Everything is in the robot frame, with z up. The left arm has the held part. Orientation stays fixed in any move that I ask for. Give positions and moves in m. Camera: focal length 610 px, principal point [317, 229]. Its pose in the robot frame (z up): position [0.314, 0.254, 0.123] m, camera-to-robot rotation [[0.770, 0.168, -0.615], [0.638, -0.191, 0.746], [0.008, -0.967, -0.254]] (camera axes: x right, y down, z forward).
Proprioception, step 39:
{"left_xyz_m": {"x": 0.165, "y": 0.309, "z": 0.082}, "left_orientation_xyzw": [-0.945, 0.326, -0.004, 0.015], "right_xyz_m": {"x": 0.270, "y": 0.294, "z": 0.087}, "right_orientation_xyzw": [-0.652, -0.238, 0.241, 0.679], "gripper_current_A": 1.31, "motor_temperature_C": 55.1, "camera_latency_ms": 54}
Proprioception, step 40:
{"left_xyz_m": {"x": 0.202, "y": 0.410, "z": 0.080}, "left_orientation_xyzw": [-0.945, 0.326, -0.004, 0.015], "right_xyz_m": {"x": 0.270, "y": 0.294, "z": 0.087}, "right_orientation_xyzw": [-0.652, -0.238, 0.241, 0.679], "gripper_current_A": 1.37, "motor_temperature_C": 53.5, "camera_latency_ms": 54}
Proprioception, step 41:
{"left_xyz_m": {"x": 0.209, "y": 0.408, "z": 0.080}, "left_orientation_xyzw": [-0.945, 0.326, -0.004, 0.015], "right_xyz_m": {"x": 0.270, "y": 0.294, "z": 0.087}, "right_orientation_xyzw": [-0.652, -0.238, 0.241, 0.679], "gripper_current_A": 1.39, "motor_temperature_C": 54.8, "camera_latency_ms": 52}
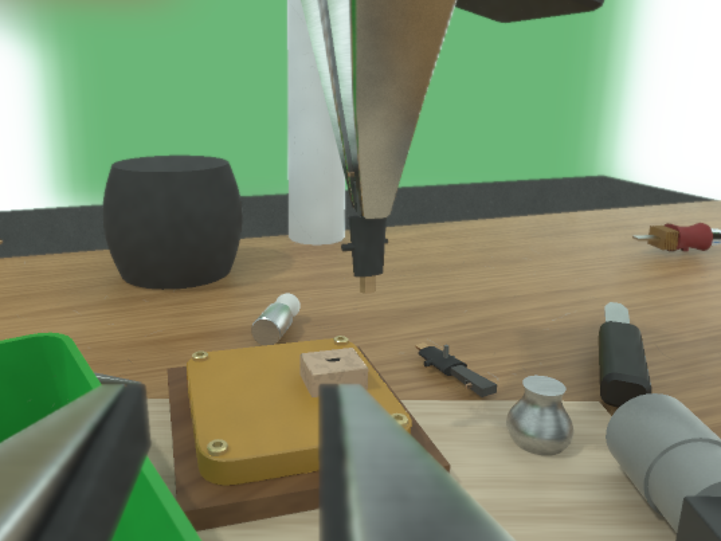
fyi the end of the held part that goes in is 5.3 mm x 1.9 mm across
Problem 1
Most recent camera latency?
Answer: 52 ms

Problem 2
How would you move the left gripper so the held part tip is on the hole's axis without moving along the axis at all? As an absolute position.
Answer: {"x": 0.194, "y": 0.410, "z": 0.080}
